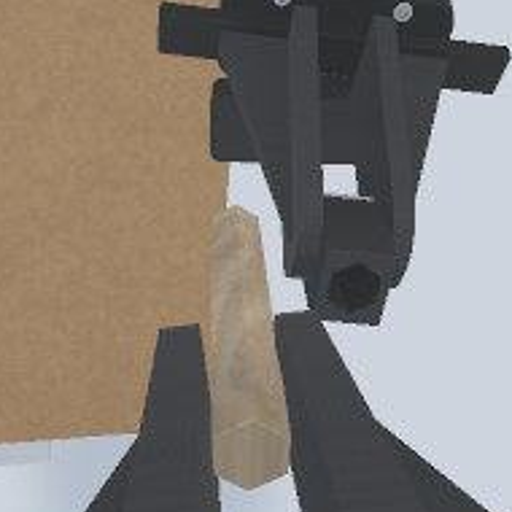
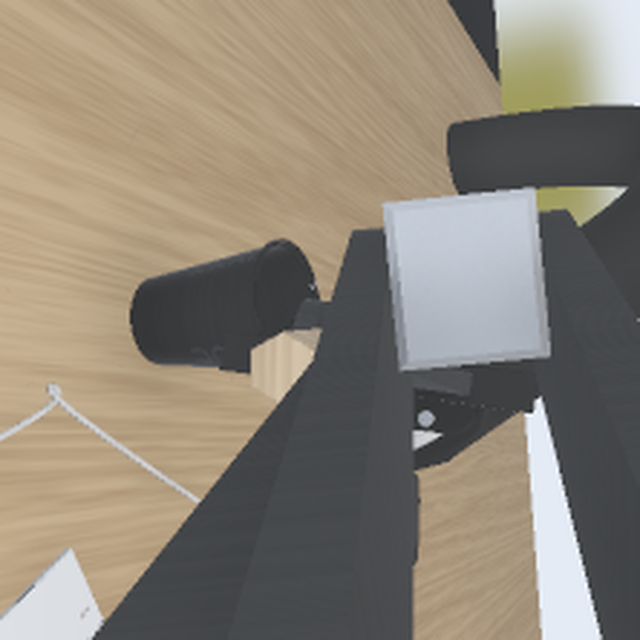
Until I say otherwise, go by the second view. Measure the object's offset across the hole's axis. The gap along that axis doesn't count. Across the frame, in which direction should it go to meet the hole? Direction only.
right
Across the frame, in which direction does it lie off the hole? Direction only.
left
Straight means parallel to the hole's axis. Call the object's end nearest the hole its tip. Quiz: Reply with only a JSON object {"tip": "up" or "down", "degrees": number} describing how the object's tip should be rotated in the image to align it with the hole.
{"tip": "down", "degrees": 4}
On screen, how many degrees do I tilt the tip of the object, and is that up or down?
4°, down
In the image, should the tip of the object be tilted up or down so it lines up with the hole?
down
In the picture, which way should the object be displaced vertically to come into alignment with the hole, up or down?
Up
